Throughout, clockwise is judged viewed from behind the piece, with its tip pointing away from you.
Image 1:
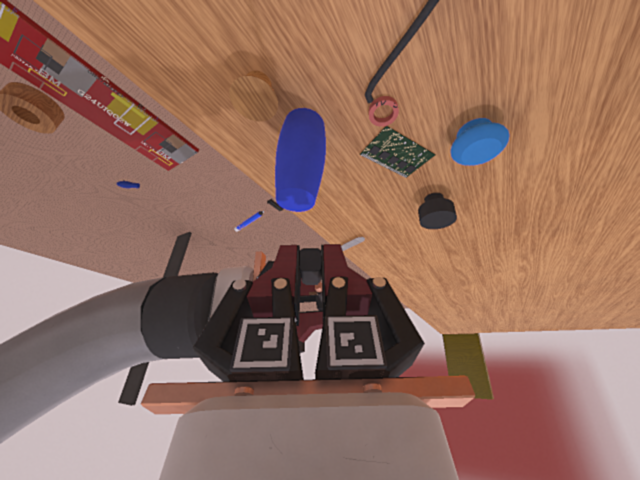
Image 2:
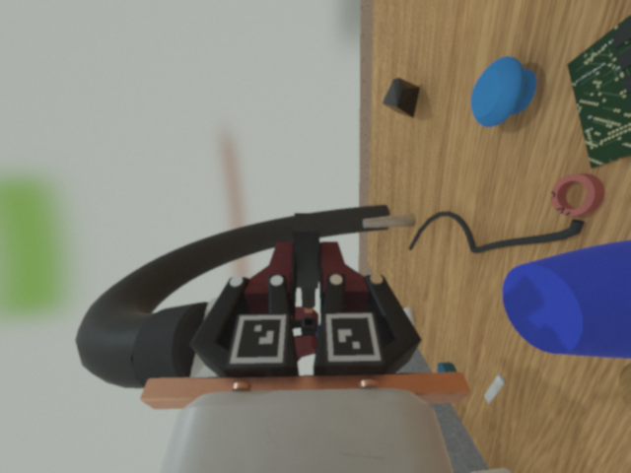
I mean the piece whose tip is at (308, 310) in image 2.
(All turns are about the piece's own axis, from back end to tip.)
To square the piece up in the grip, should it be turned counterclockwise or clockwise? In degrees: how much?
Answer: 2° counterclockwise
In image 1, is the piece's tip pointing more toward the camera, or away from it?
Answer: toward
